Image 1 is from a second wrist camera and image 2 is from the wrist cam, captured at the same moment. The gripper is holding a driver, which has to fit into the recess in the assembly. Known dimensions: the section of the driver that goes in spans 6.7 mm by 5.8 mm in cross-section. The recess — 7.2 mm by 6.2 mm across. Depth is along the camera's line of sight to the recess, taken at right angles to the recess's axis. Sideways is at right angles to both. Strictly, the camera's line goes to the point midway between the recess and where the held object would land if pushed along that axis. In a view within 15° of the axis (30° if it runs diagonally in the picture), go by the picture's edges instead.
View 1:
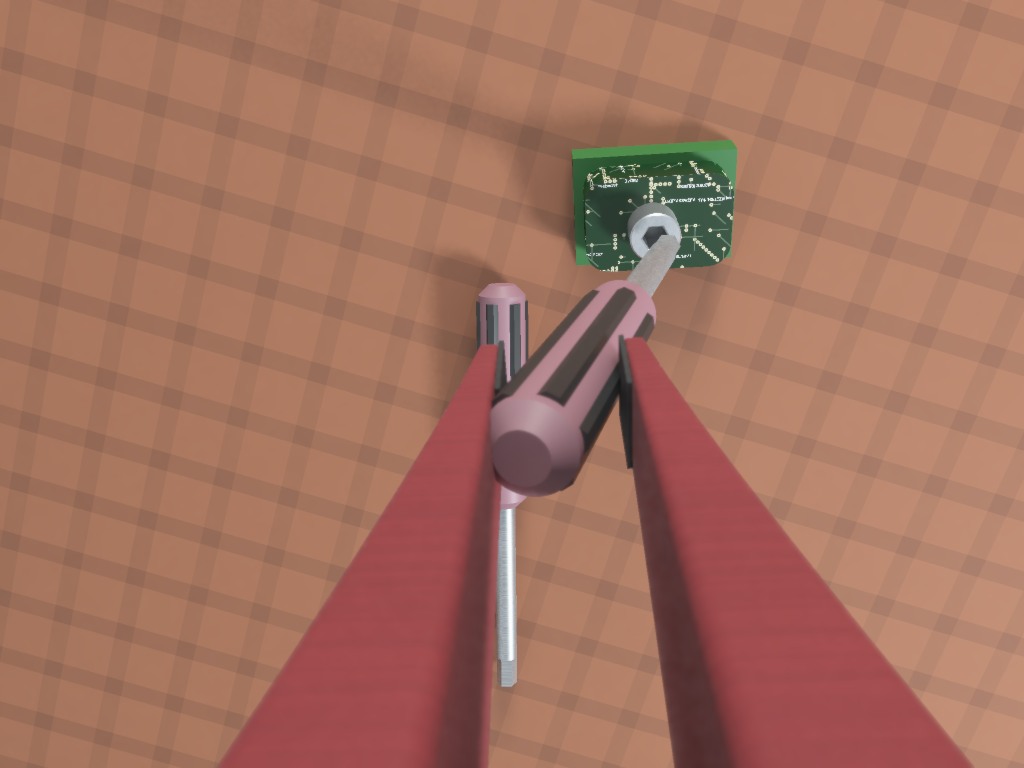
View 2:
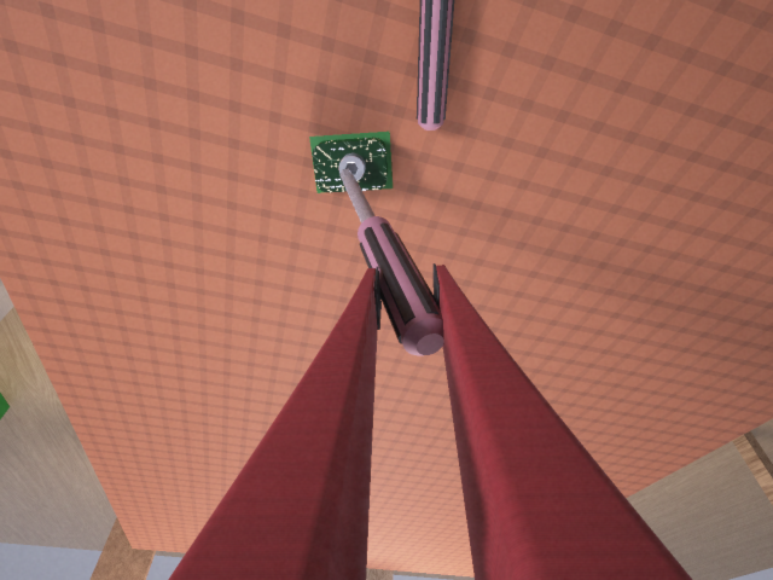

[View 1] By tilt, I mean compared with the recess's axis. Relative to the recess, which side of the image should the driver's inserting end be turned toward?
Left
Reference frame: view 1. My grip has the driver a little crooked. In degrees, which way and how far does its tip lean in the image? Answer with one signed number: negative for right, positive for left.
-11°
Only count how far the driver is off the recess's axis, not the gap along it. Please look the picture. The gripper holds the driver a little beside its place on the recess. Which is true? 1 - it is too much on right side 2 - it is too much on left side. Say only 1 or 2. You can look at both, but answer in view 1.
1
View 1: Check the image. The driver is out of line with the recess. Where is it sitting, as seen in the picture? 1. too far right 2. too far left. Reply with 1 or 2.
1
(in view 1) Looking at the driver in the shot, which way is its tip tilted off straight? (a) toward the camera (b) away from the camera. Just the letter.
b
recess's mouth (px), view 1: (655, 238)
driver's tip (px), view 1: (668, 245)
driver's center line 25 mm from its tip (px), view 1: (653, 267)
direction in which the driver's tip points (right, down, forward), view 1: [0.30, -0.35, 0.89]
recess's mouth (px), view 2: (351, 168)
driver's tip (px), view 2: (345, 173)
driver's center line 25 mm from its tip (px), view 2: (355, 192)
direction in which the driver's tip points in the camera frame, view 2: [-0.24, -0.57, 0.79]
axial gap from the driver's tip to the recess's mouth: 7.9 mm
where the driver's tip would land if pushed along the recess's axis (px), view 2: (347, 171)
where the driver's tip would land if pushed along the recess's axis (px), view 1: (664, 234)
